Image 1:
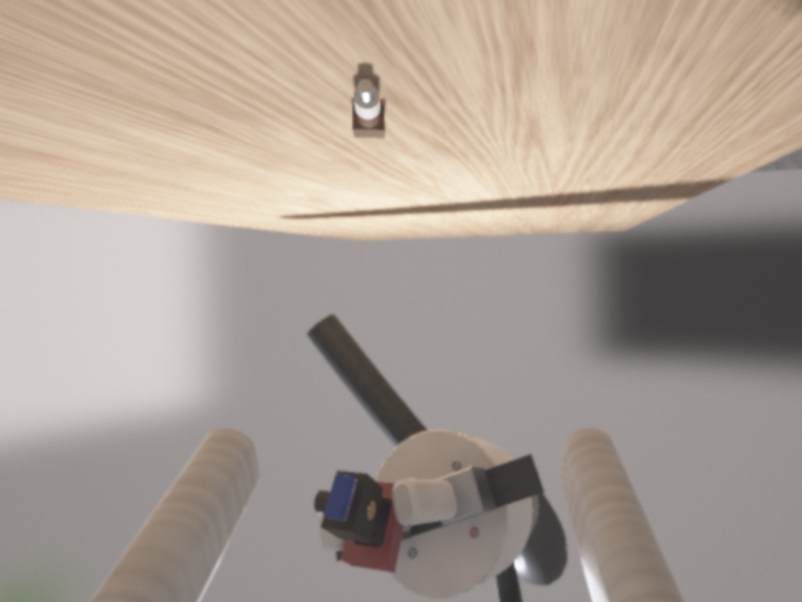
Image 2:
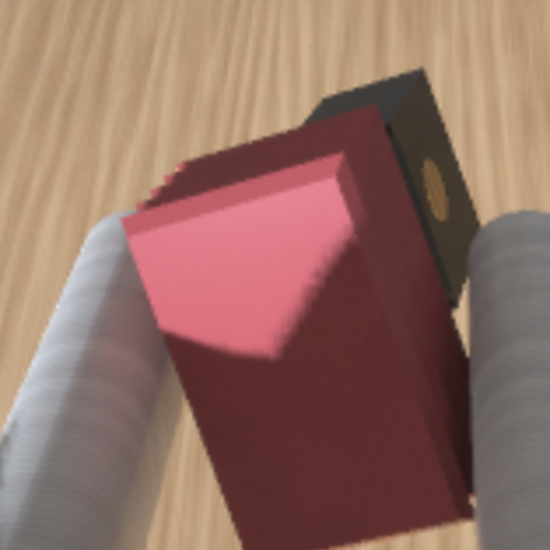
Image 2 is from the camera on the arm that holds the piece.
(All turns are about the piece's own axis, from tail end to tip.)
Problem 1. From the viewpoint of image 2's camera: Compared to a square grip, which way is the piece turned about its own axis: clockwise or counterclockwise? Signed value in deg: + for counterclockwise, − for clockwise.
20
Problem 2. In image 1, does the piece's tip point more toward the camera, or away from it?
Toward
